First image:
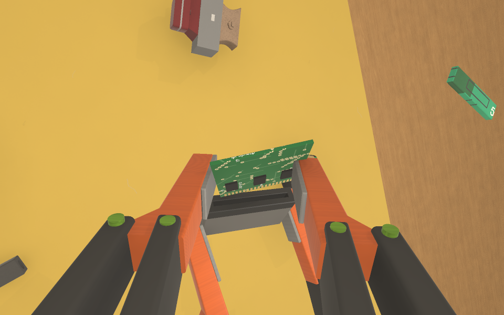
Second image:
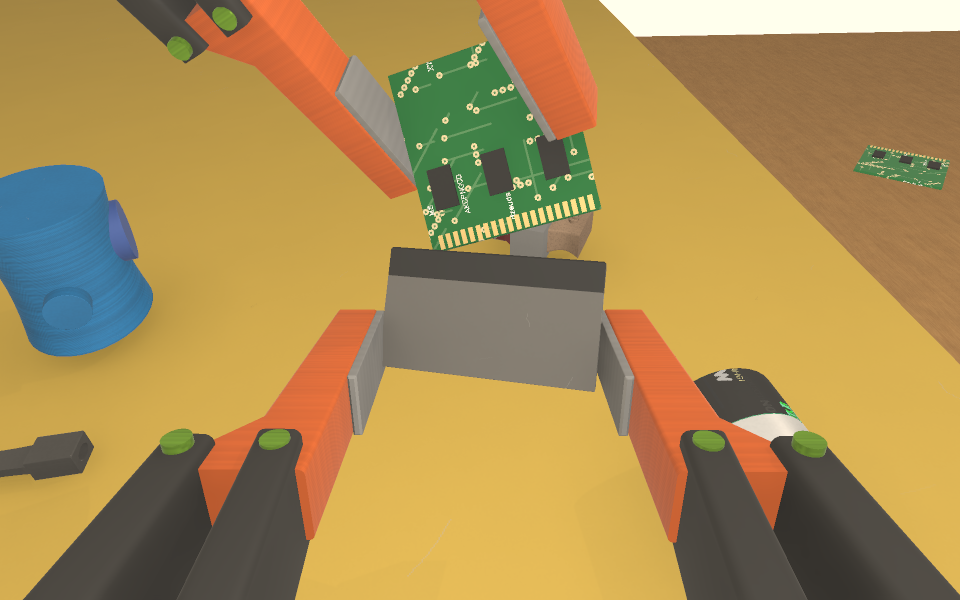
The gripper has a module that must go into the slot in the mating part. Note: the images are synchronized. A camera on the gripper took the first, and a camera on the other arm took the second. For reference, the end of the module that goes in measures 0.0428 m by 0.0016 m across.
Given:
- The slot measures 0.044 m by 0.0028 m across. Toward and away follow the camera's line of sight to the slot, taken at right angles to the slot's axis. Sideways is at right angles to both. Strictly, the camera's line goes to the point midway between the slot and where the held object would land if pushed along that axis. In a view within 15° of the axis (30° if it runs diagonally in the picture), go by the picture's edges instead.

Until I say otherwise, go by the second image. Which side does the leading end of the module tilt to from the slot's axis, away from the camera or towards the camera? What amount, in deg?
away, 8°
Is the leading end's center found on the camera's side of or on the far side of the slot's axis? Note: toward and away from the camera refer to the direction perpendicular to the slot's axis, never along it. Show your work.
The second image: leading end at (515, 232), slot at (498, 256)
The first image: leading end at (259, 186), slot at (252, 198)
Let g be the gap along the axis, d the offset away from the second image's camera, and s the offset to the right in the second image
s ≈ 3.5 mm
In the second image it looks 6.4 mm out along the axis: 0.99 g - 0.13 d = 6.4
In the first image it looks 0.3 mm across the axis (right is positive): -0.78 d + 0.63 s = 0.3
Solving: g = 6.8 mm, d = 2.4 mm
So: far side
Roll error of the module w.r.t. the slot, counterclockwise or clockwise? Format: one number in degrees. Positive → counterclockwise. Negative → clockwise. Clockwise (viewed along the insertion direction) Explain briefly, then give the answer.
Across its leading end, its midline runs from (435, 253) to (600, 209)
Matched to the slot, that would run from (435, 253) to (600, 209)
So it's rolled about 0°
So: 0
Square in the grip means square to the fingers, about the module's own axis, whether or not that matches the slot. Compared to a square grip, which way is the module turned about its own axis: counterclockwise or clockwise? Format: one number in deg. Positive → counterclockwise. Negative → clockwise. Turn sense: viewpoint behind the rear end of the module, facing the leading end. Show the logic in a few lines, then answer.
Across its leading end, its midline runs from (435, 253) to (600, 209)
Square in the fingers, that would run from (444, 251) to (596, 209)
So it's rolled about 16° counterclockwise
So: 16
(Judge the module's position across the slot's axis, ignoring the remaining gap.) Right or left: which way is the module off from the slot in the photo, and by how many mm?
Right, 3.5 mm
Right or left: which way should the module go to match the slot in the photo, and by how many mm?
Left, 3.5 mm
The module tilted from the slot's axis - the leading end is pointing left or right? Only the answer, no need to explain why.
right
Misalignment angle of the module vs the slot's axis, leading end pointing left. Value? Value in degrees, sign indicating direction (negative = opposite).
-20
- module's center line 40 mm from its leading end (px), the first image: (262, 157)
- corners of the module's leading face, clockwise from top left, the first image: (220, 194), (296, 176), (297, 179), (221, 197)
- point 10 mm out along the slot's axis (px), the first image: (257, 189)
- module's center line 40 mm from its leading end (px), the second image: (475, 71)
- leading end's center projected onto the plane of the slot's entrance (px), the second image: (512, 259)
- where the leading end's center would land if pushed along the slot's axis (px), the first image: (255, 193)
